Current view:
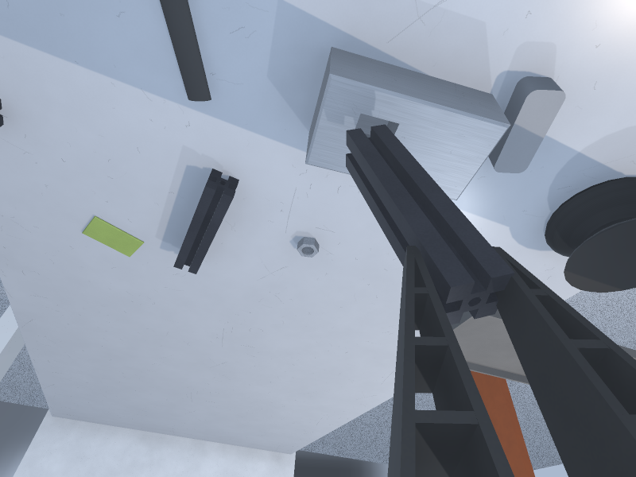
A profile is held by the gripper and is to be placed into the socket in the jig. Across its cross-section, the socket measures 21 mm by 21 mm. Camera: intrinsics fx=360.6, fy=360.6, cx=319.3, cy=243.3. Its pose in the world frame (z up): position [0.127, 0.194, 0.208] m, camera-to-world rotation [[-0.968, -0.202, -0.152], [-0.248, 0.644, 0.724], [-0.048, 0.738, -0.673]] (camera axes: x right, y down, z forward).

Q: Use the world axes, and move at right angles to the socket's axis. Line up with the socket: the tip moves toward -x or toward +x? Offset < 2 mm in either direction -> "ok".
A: -x
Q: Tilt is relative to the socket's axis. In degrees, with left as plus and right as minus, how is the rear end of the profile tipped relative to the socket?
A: -17.0°
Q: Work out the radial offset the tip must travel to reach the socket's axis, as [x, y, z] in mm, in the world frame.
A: [-5.1, 0.4, 0.0]
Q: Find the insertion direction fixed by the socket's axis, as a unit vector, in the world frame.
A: [0.00, 0.00, -1.00]
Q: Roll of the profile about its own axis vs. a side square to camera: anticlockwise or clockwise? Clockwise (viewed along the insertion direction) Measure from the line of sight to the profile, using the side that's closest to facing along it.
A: clockwise
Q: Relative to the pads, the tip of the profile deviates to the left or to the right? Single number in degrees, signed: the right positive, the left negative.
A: -14.9
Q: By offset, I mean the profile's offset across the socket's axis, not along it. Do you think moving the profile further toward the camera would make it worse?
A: Yes
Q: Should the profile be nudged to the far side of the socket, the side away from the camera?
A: Yes
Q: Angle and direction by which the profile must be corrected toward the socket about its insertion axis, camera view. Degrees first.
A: 16.6° clockwise
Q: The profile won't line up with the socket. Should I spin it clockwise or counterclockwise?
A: Spin it 16.6° clockwise.
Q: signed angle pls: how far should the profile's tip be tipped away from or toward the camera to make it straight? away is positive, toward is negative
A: -2.3°
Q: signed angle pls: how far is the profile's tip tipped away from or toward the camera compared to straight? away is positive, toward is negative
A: +2.3°
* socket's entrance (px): (372, 136)
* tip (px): (365, 146)
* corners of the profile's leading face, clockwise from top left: (346, 130), (385, 124), (382, 160), (345, 166)
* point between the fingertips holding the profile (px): (450, 258)
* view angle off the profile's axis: 34.0°
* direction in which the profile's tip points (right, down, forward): [-0.24, -0.66, 0.72]
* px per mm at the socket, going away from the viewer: 1.7
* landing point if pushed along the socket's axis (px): (364, 133)
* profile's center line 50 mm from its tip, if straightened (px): (369, 213)
